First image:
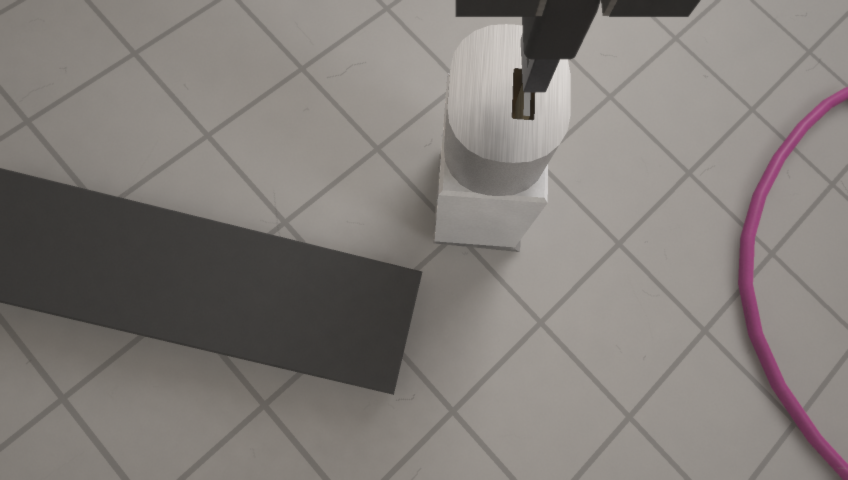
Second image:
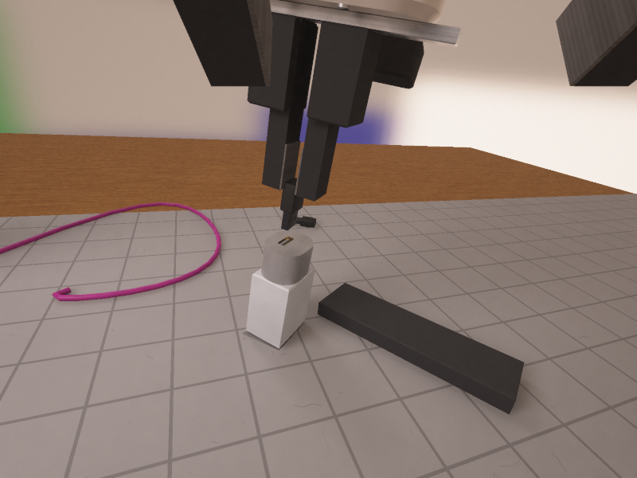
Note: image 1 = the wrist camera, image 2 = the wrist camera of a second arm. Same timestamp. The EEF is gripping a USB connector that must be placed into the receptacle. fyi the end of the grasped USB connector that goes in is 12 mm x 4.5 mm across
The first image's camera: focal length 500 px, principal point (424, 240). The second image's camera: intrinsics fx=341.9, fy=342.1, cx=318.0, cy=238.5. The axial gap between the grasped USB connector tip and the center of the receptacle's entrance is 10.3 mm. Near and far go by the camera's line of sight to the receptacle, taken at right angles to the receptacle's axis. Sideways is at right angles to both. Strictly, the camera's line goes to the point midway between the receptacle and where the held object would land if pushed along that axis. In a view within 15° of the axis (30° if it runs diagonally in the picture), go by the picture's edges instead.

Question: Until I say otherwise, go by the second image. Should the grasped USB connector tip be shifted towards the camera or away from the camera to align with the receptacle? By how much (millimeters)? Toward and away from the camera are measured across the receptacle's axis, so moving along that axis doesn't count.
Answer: away, 0.1 mm
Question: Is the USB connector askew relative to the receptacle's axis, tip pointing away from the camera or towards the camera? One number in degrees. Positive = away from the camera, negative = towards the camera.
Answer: 0
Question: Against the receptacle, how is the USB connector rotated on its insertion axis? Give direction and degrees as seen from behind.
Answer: Anticlockwise 4°
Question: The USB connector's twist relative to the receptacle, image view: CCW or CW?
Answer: CCW
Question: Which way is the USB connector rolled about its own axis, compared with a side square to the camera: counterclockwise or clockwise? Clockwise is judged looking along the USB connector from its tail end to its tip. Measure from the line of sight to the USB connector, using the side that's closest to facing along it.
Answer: clockwise
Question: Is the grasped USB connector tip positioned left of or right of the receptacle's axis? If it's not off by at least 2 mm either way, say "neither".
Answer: neither
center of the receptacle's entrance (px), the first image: (523, 93)
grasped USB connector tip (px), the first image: (532, 65)
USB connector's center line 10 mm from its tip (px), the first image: (544, 32)
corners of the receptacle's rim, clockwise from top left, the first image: (513, 67), (535, 69), (534, 120), (511, 118)
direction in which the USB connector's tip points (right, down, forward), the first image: [0.00, 0.25, 0.97]
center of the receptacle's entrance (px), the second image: (286, 240)
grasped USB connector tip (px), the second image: (288, 226)
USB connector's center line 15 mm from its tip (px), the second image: (292, 204)
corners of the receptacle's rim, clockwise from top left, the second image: (277, 242), (287, 236), (294, 238), (283, 245)
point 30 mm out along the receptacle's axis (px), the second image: (292, 196)
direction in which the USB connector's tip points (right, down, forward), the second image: [-0.18, 0.87, 0.46]
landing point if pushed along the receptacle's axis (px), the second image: (286, 240)
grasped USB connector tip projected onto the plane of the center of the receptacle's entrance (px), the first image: (522, 93)
